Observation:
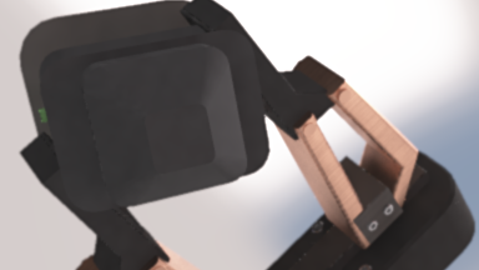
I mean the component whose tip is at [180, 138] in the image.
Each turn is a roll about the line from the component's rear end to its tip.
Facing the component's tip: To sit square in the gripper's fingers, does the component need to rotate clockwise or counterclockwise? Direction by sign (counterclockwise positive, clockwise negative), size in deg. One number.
31
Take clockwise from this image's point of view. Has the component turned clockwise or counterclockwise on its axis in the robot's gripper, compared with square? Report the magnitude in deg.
clockwise, 31 degrees
